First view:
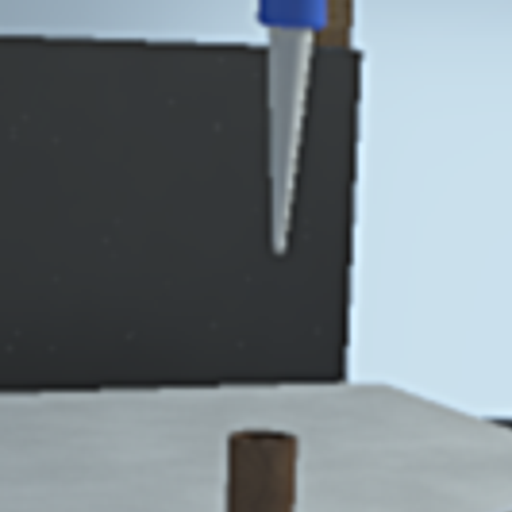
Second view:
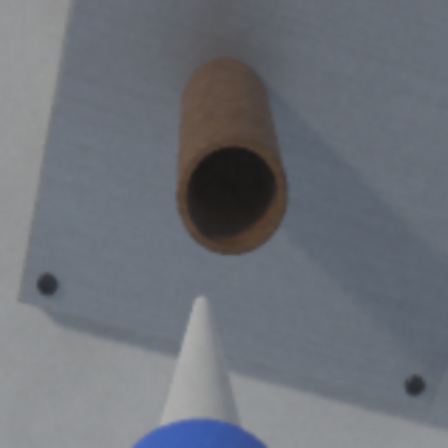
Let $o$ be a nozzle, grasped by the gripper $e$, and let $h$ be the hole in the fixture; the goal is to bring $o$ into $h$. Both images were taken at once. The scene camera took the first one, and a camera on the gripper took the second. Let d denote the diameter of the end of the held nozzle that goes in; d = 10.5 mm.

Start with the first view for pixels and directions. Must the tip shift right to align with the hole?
No
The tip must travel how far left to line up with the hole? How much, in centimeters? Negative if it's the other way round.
+0.18
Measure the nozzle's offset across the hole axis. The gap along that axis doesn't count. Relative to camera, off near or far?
Far
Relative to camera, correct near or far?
Near
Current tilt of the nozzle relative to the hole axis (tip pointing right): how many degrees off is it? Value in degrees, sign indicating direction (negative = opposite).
-0.5
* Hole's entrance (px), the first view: (263, 435)
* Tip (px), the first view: (278, 251)
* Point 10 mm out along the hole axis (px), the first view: (265, 394)
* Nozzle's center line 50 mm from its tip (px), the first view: (289, 42)
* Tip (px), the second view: (202, 305)
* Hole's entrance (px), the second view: (232, 197)
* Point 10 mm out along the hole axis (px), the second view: (233, 215)
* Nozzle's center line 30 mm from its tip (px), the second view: (201, 399)
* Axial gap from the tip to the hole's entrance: 4.45 cm
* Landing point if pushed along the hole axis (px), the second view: (201, 207)
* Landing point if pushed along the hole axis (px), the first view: (271, 432)
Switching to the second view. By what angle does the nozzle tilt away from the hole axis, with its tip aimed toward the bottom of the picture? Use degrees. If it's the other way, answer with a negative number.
+0.2
